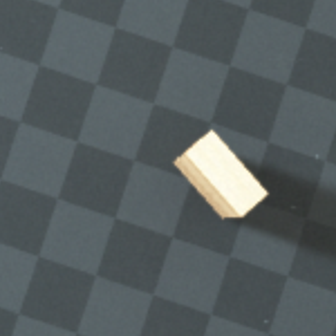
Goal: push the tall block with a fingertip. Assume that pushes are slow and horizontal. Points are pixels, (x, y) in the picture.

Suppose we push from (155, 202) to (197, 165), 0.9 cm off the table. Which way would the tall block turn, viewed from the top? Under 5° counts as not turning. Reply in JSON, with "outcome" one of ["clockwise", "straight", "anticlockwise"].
{"outcome": "clockwise"}
